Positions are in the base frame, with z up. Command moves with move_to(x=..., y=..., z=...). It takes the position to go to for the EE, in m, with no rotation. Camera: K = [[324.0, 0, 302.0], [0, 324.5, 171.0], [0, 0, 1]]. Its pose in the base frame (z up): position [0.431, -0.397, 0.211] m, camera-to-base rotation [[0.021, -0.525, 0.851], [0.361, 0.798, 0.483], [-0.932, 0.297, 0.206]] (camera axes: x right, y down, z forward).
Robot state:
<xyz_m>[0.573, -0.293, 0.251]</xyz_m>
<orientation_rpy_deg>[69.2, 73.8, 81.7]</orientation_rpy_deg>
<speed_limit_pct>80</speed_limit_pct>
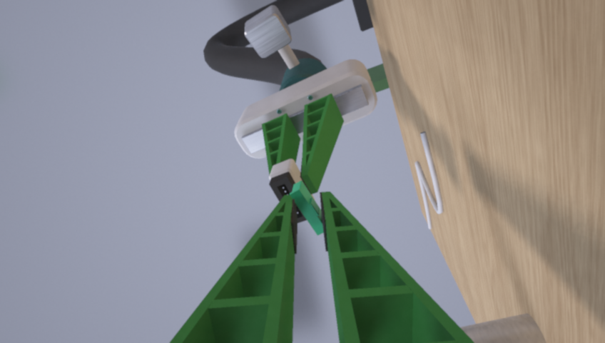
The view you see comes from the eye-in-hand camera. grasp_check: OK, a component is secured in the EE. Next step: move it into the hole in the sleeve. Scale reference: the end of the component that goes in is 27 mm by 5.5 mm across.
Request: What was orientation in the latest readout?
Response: [69.2, 73.8, 81.7]
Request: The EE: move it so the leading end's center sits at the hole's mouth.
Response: move_to(x=0.592, y=-0.284, z=0.268)
